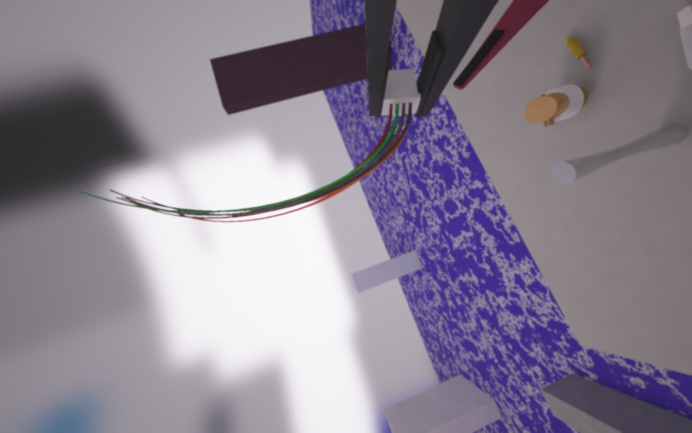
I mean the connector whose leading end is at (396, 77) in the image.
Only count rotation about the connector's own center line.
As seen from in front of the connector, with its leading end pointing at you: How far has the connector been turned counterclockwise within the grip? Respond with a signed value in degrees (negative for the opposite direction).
-4
